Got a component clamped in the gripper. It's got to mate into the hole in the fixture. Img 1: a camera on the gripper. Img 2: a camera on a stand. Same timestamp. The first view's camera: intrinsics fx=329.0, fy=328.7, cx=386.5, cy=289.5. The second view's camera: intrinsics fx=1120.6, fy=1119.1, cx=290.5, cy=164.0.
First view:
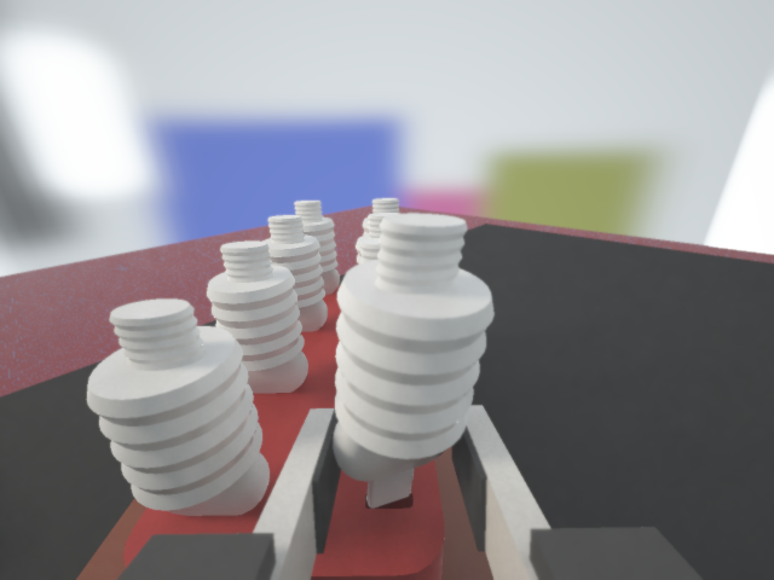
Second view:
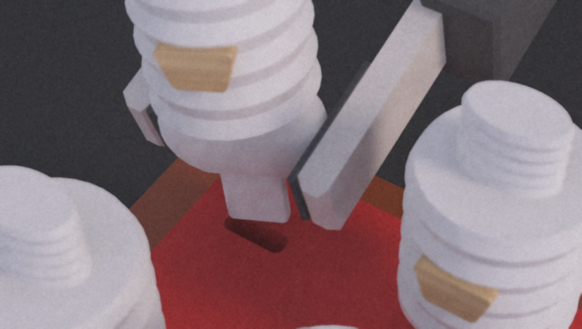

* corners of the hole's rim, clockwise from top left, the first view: (364, 491), (412, 491), (414, 508), (363, 509)
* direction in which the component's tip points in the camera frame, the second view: [0.11, 0.71, 0.70]
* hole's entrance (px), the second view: (256, 232)
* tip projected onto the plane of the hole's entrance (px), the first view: (388, 505)
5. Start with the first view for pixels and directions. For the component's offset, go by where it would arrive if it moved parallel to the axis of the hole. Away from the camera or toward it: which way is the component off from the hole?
toward
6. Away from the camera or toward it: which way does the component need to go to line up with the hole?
away
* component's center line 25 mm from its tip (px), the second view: (242, 119)
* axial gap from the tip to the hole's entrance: 3.6 mm
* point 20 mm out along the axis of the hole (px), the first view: (386, 448)
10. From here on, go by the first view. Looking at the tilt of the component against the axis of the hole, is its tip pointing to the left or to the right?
left
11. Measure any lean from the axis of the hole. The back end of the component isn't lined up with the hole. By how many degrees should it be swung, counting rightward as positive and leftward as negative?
-6°
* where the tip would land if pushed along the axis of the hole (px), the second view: (260, 226)
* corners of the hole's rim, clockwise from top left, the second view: (234, 209), (292, 238), (278, 255), (220, 225)
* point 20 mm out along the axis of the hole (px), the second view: (250, 165)
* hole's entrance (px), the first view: (388, 499)
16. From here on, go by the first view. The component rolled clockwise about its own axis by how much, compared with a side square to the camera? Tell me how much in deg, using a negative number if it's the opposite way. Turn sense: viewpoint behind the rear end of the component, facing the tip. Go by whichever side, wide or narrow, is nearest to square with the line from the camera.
-29
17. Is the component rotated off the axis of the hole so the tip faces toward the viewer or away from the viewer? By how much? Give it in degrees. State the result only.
2° away
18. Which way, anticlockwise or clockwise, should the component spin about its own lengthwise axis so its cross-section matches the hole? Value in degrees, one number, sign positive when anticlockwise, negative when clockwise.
-21
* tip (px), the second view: (260, 214)
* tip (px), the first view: (388, 497)
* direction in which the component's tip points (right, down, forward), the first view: [-0.08, 0.90, 0.42]
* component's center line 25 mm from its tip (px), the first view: (397, 430)
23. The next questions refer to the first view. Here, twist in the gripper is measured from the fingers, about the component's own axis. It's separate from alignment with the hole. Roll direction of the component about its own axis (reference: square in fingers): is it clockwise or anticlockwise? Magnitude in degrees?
21° anticlockwise
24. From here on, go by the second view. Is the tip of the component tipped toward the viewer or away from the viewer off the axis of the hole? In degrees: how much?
5° toward
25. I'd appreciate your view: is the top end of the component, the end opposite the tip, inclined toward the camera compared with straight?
No
